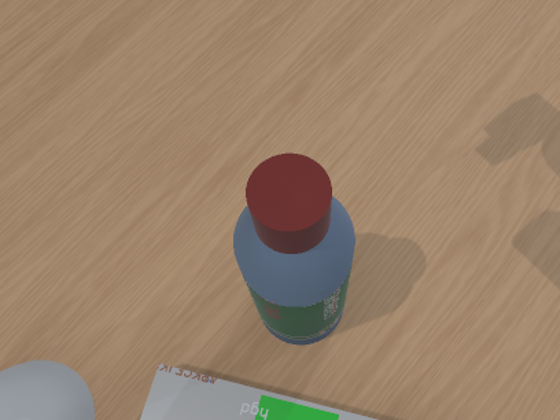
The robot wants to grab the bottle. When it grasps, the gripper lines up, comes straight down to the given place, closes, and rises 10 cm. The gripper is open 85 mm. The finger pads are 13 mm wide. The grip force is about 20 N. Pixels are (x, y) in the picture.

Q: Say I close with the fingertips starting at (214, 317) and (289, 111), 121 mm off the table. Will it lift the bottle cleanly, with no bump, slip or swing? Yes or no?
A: No
